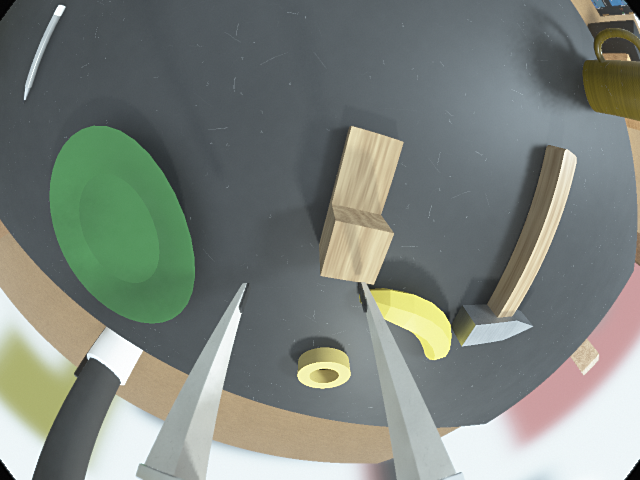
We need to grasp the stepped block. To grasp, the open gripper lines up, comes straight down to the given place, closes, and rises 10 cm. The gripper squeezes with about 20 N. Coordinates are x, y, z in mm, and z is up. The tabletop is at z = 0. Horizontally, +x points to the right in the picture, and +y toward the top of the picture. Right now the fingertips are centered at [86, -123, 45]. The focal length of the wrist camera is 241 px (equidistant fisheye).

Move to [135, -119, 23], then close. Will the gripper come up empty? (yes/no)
yes
